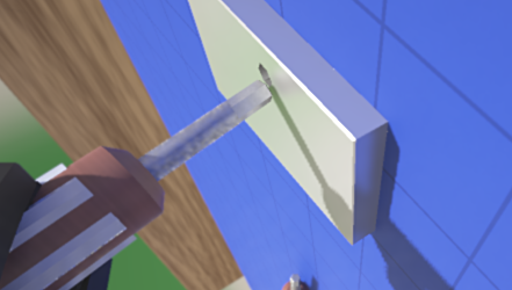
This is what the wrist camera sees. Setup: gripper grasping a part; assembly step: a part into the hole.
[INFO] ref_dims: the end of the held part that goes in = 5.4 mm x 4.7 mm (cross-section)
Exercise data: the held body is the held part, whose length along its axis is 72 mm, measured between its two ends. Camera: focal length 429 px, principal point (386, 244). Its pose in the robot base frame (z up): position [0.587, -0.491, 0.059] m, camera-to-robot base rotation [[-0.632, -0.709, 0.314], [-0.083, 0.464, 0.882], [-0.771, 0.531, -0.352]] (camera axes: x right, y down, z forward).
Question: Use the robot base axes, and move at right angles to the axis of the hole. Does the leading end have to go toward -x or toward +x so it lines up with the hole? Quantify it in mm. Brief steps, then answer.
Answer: Move toward the bottom of the picture ≈ -2.8 mm, along [-0.69, 0.72, 0.00]
Move further from the camera ≈ -0.1 mm, along [0.72, 0.69, 0.00]
x: -2.8 × -0.69 + -0.1 × 0.72 = 1.9 mm
Answer: 1.9 mm +x

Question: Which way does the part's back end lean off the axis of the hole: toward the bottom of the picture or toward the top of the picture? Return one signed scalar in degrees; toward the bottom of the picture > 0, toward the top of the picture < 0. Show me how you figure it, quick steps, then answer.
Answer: Leading end at (265, 89)
50 mm back along its center line: (61, 229)
If it were straight, that would be at (35, 196)
The difference has a component of 41.1 px toward the bottom of the picture
At about 5.92 px/mm, that's 41.1 / 5.92 = 6.9 mm
Its back end leans asin(6.9 / 50) = 8° that way, so its leading end points toward the top of the picture
Answer: 8

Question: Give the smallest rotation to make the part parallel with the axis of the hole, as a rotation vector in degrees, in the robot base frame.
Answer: [2, 10, 0]

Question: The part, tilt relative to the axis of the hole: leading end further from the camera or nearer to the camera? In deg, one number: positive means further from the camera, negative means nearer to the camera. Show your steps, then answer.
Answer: If it were straight, the part would be seen about 73° from end-on
It's seen about 67° from end-on
Its back end leans 73 - 67 = 6° nearer to the camera, so its leading end points further from the camera
Answer: 6

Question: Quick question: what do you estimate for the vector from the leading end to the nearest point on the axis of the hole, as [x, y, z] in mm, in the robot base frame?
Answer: [1.8, -2.1, 0.0]

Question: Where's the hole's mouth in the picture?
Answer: (265, 75)

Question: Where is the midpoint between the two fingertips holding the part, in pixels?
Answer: (58, 214)

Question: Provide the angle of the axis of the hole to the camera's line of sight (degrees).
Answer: 72

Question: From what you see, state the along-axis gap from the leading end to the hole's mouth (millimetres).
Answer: 1.5

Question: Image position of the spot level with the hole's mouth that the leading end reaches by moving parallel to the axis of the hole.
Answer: (270, 87)
